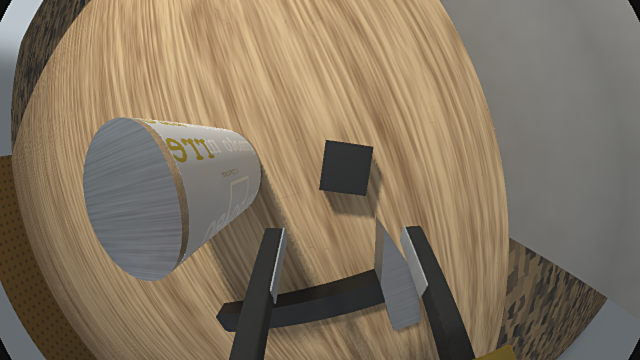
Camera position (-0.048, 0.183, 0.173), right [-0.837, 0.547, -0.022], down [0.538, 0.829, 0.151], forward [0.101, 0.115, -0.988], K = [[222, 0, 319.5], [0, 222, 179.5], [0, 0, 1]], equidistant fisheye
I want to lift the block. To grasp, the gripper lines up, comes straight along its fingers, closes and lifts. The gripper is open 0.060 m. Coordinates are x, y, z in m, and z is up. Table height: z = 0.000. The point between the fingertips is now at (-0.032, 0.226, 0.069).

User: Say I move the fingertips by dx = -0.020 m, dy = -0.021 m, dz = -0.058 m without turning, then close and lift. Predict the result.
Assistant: It's held firmly, and lifts cleanly.

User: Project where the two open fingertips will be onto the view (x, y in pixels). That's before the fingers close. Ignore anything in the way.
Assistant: (304, 167) and (385, 167)
